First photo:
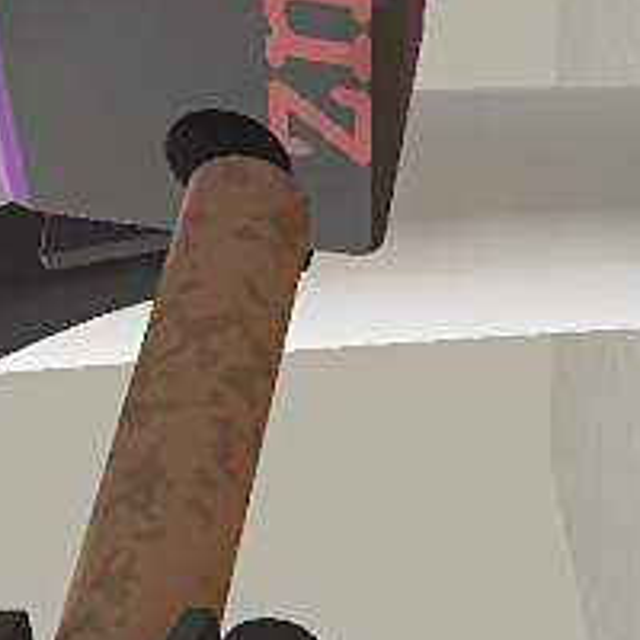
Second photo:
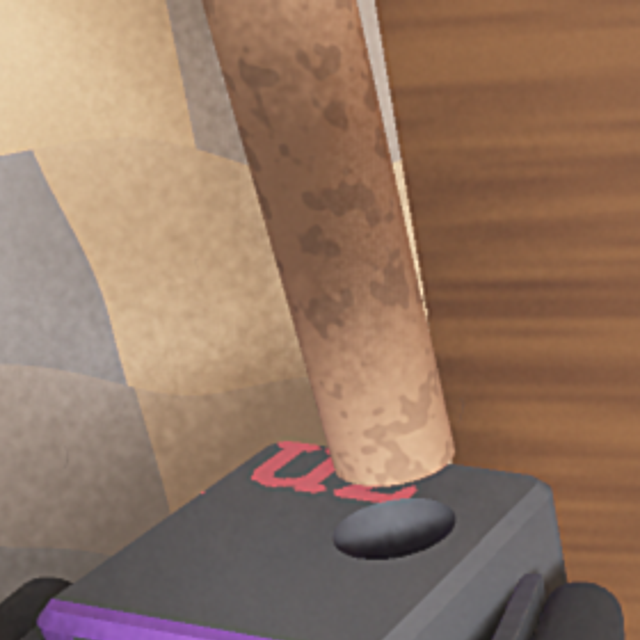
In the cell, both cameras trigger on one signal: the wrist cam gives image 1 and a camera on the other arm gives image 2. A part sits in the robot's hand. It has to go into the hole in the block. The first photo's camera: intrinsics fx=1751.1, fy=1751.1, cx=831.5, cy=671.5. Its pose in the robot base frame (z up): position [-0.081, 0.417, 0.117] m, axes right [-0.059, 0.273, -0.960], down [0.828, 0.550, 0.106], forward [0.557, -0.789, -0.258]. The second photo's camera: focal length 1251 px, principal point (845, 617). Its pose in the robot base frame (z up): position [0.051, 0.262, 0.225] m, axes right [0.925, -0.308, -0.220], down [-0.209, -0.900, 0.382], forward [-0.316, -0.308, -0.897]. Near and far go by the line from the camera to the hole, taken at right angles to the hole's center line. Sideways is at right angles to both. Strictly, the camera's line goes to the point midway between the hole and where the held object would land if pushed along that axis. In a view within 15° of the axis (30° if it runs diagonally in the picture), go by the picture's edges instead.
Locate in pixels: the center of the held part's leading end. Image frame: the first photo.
(250, 205)
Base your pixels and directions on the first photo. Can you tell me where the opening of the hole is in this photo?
(228, 161)
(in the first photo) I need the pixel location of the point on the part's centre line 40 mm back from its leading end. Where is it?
(163, 540)
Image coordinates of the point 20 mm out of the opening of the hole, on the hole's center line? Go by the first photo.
(188, 308)
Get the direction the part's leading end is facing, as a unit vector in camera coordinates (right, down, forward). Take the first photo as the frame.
[-0.03, -0.81, 0.59]
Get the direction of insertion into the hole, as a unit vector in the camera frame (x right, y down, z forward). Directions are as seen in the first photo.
[-0.03, -0.81, 0.59]
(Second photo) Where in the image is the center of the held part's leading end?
(395, 457)
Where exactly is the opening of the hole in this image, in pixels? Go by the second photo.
(394, 527)
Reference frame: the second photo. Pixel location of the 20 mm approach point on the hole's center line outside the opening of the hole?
(343, 331)
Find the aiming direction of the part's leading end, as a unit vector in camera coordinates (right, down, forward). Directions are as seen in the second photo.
[0.01, 0.81, 0.58]
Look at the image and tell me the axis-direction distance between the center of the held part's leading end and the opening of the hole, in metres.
0.0061 m
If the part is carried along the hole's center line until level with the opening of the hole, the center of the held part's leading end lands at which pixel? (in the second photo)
(408, 512)
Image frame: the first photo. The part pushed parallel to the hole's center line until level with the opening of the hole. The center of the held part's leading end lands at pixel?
(261, 163)
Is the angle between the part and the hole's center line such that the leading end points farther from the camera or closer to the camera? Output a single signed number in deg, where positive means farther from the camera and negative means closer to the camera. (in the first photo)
0
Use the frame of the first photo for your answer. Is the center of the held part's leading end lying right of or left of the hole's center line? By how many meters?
right, 0.0028 m
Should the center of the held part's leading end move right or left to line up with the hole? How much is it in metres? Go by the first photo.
left, 0.0028 m
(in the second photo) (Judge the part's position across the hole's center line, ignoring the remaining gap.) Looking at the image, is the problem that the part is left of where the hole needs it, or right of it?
It's right of it.
